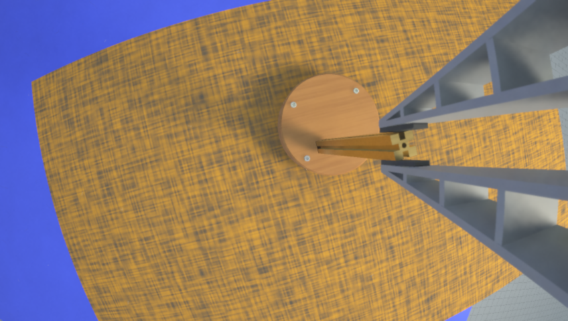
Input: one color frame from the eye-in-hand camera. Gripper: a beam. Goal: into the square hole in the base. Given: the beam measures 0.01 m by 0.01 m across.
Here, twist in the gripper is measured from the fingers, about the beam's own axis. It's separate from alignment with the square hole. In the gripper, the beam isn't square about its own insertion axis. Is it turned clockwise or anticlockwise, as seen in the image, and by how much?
anticlockwise, 11.6°
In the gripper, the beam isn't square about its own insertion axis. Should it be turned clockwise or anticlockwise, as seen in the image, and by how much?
clockwise, 11.6°
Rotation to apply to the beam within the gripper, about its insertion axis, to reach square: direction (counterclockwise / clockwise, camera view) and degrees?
clockwise, 11.6°
